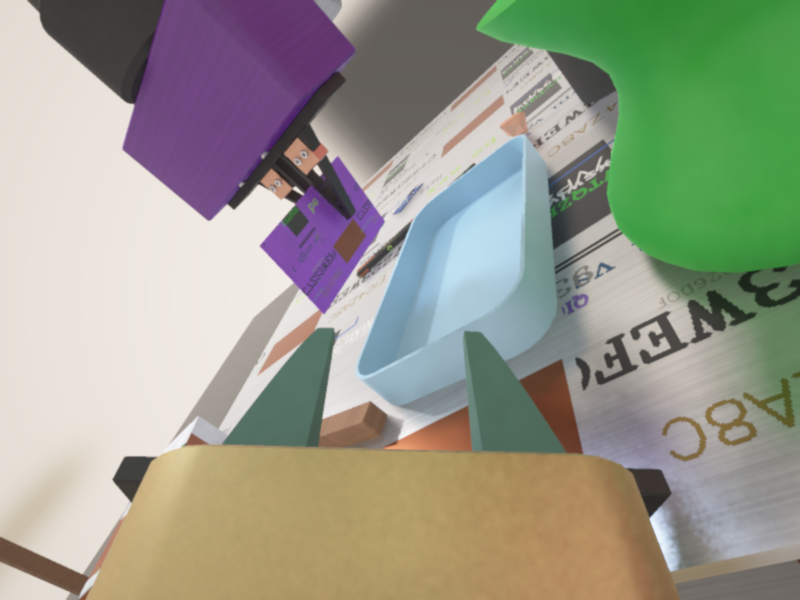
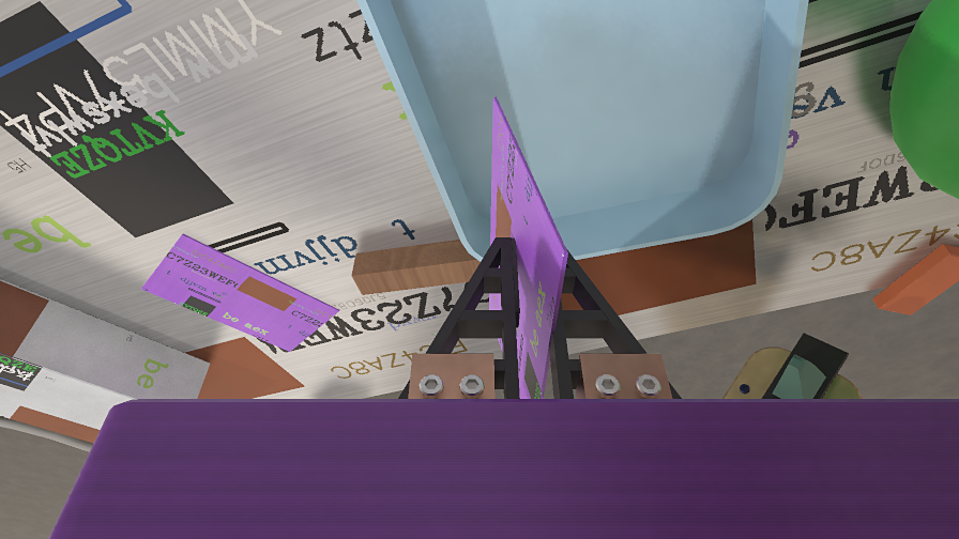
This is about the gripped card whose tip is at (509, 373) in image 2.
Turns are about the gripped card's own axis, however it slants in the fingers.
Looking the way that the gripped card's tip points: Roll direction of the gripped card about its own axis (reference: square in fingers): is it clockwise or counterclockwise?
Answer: Counterclockwise
